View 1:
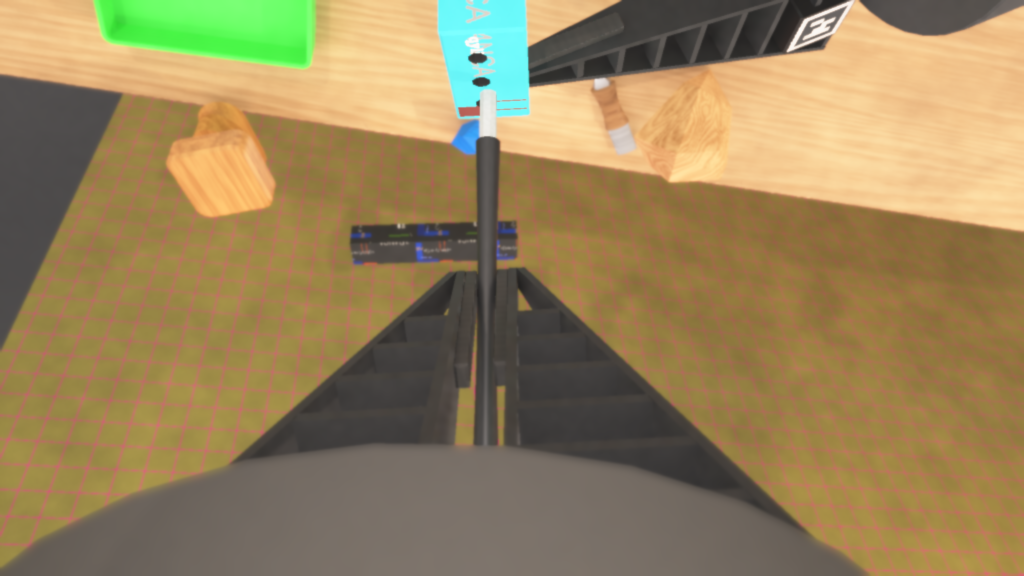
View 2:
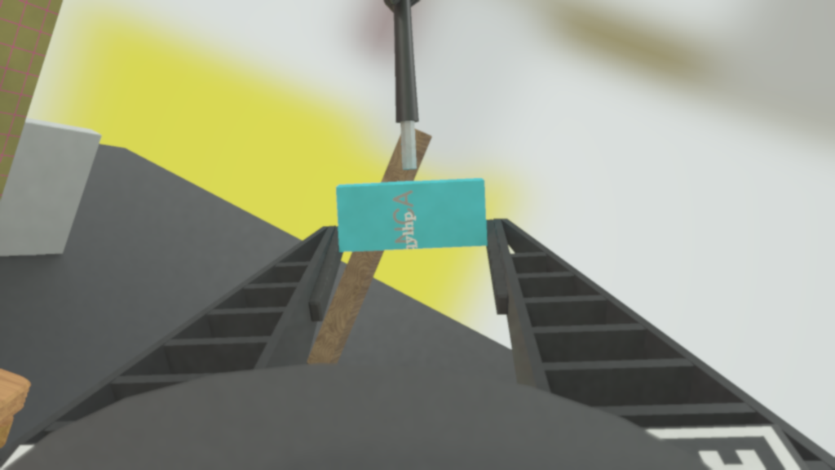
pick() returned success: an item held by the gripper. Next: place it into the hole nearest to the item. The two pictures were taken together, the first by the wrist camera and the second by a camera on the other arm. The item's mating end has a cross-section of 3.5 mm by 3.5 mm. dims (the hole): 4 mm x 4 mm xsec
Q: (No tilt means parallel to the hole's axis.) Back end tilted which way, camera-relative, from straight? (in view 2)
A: Away from the camera.
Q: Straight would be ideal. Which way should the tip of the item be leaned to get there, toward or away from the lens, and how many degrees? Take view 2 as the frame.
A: Away from the lens, 2°
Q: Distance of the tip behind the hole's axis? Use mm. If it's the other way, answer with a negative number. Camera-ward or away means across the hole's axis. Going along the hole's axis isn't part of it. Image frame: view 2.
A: -2
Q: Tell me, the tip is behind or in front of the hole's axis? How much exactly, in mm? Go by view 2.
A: in front, 2 mm
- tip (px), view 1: (488, 93)
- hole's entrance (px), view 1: (481, 82)
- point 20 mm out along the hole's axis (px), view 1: (483, 166)
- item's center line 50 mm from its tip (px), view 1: (486, 318)
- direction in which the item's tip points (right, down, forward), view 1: [0.00, -0.96, 0.26]
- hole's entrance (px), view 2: (408, 181)
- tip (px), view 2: (409, 169)
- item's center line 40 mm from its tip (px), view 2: (402, 5)
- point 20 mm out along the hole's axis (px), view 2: (405, 100)
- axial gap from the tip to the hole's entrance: 3 mm
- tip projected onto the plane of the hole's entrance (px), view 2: (410, 181)
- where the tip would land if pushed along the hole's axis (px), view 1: (488, 80)
